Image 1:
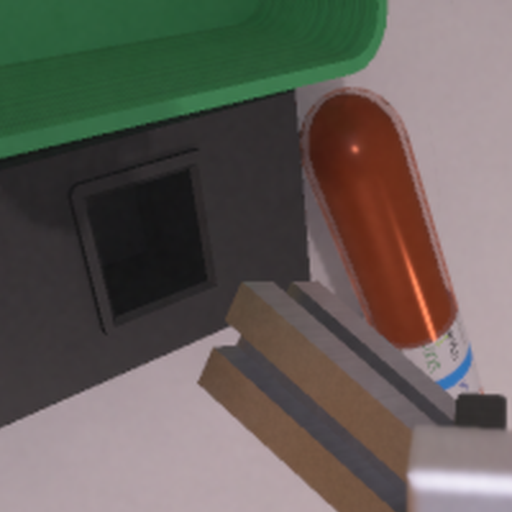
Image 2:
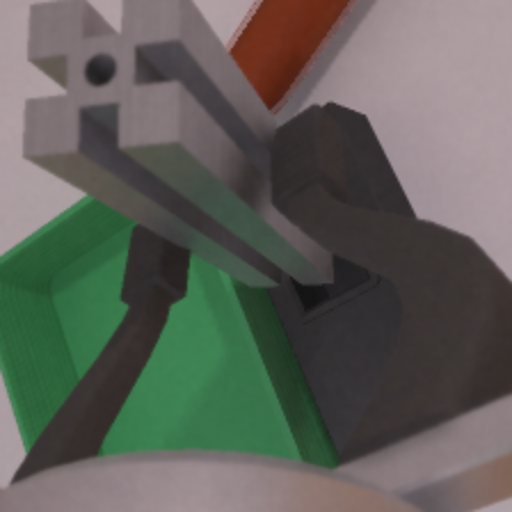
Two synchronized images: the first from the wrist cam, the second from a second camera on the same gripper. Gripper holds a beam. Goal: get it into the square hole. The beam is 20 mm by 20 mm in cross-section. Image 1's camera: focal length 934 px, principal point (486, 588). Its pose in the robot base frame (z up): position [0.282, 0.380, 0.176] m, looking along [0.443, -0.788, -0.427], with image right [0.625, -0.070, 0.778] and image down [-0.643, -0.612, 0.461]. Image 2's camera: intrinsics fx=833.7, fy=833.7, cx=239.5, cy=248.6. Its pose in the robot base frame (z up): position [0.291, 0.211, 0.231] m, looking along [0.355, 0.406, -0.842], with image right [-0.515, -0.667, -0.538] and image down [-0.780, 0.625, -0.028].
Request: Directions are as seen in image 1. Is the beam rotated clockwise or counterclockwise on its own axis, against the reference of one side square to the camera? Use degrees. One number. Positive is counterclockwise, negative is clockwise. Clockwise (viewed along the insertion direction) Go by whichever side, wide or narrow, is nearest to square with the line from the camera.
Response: 28.2
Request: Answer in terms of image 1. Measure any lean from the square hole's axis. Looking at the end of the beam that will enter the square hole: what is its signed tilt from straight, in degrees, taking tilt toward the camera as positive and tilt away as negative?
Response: 13.1°
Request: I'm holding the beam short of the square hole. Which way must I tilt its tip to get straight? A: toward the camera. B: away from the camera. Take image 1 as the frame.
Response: B
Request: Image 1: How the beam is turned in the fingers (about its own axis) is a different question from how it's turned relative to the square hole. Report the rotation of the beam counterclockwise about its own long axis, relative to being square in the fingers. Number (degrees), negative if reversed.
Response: -22.1
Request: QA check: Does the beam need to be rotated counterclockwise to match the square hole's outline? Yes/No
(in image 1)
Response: Yes
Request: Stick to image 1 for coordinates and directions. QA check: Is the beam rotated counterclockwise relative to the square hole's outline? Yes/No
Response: No
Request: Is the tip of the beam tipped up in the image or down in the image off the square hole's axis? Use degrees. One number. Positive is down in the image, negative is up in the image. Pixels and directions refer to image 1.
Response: -13.7
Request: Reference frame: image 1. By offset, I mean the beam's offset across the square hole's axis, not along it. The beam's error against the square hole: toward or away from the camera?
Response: Away
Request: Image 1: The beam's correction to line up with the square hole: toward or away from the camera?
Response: Toward
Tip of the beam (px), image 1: (259, 330)
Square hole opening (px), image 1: (156, 245)
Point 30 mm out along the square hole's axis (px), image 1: (269, 300)
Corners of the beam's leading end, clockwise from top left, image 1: (242, 281), (318, 280), (273, 373), (197, 383)
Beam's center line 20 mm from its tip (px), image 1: (340, 403)
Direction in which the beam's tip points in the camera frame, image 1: [-0.73, -0.66, 0.17]
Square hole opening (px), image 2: (318, 259)
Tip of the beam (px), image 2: (291, 244)
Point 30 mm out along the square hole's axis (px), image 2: (260, 257)
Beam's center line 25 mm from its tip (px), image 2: (265, 221)
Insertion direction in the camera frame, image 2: [0.54, 0.03, 0.84]
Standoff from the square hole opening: 26.1 mm
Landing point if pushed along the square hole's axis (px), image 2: (338, 247)
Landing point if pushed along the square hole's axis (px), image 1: (163, 282)
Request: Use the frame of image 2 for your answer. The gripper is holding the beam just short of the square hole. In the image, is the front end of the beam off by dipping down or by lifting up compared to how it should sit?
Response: down
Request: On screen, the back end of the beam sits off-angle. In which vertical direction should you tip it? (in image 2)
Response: Down
